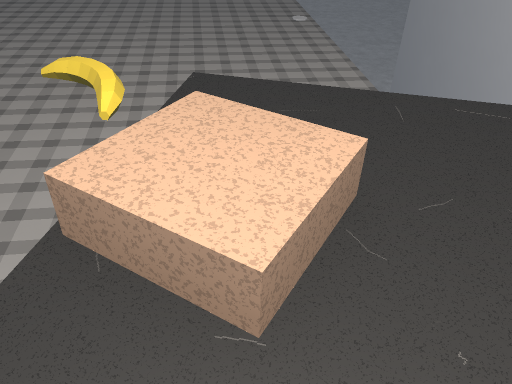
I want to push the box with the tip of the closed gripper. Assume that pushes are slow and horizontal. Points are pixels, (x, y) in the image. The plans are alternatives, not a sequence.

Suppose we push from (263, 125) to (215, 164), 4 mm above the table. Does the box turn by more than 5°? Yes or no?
Yes

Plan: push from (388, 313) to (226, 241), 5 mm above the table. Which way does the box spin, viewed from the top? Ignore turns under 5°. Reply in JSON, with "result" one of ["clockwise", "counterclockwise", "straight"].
{"result": "clockwise"}

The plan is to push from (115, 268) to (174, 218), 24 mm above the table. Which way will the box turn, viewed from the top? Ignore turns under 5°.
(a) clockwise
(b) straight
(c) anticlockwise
b

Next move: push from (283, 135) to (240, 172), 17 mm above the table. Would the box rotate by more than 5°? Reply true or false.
false

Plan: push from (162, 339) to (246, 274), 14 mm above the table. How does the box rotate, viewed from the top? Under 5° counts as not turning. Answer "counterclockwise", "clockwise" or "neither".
counterclockwise

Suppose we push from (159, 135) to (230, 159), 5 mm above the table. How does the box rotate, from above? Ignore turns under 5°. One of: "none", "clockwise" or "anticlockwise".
clockwise

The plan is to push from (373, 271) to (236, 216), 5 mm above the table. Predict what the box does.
It slides along with almost no turn.

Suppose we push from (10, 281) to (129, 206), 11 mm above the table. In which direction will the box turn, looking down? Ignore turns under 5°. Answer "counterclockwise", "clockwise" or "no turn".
clockwise
